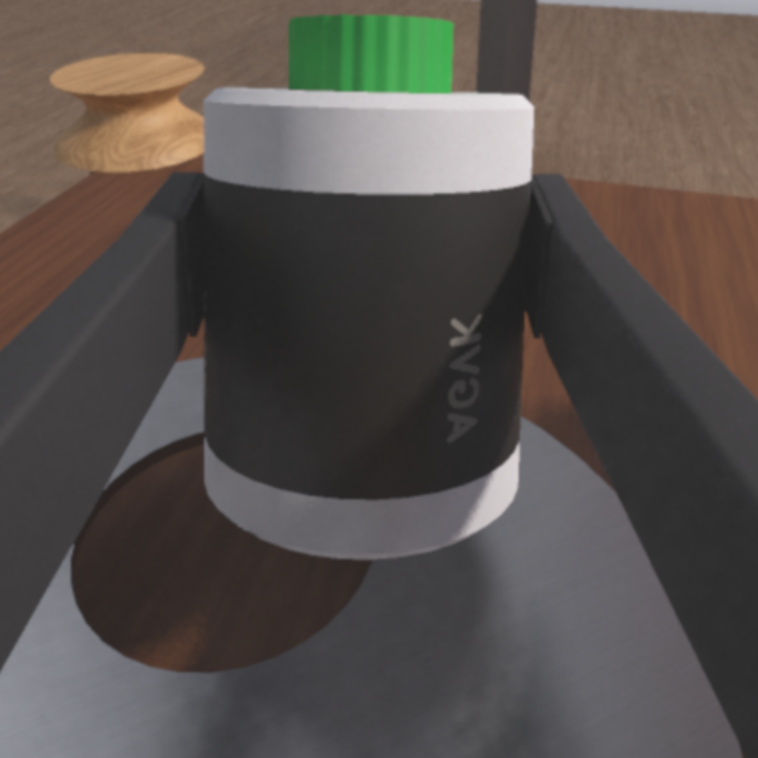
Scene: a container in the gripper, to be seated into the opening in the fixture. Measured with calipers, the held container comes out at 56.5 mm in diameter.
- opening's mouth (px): (228, 528)
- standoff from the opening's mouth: 15.5 mm
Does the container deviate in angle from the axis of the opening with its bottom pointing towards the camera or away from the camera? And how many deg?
17° towards
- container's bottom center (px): (361, 474)
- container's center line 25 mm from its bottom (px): (364, 342)
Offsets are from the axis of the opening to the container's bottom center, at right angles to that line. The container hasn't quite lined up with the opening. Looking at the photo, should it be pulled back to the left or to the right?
It should be pulled back to the left.
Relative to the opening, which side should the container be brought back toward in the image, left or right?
Left
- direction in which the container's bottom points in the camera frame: [-0.02, 0.99, 0.11]
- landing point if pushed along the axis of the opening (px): (362, 536)
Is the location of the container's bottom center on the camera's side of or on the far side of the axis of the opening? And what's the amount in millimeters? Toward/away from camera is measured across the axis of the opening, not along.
5.7 mm to the camera's side
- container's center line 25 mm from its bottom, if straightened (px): (361, 362)
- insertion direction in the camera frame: [-0.01, 0.92, 0.39]
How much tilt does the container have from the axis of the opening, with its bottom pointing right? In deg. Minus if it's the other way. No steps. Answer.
-3
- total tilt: 17°
